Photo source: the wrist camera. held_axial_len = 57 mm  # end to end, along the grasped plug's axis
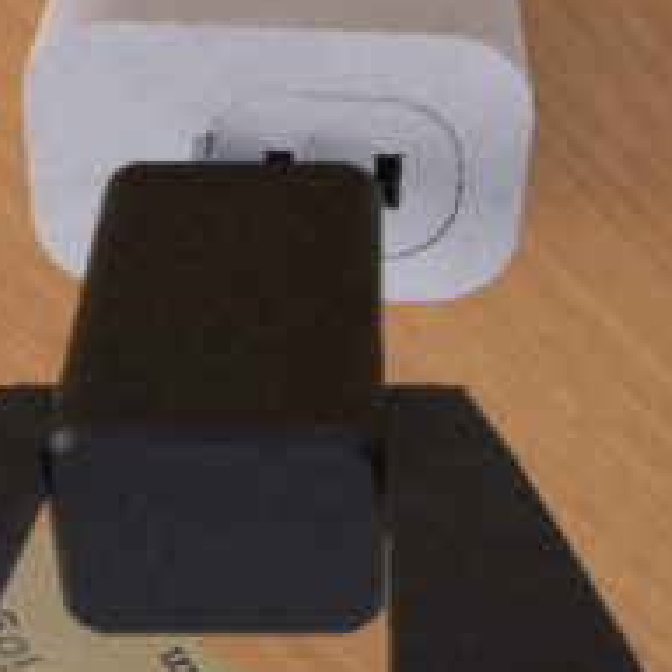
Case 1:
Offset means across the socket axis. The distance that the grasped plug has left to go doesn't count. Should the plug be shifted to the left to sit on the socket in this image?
No

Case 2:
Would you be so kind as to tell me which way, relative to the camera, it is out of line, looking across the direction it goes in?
Toward the camera
